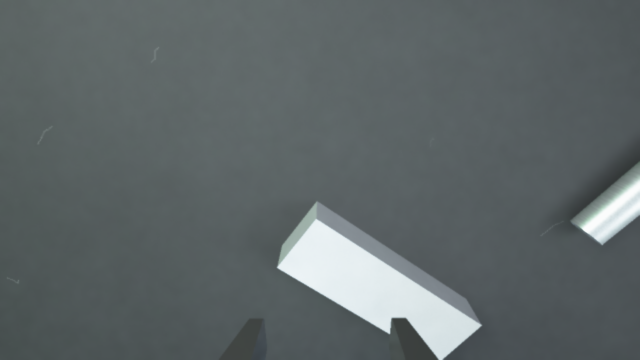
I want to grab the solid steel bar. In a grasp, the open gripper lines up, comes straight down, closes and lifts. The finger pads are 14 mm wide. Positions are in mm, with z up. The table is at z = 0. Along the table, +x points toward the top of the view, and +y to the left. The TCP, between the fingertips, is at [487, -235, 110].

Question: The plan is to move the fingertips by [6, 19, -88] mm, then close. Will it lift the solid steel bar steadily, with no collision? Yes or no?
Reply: No

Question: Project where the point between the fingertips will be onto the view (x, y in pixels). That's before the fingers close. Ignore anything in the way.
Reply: [293, 206]

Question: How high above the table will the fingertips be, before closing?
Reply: 21 mm

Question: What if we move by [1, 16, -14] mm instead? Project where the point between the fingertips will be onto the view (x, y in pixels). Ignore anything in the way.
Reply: [286, 301]

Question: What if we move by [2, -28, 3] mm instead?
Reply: [411, 335]

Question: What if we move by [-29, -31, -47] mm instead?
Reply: [386, 303]

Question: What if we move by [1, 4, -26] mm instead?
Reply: [317, 281]

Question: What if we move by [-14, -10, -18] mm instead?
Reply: [352, 323]

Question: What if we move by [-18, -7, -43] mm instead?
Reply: [341, 290]

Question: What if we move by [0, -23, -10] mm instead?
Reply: [390, 312]
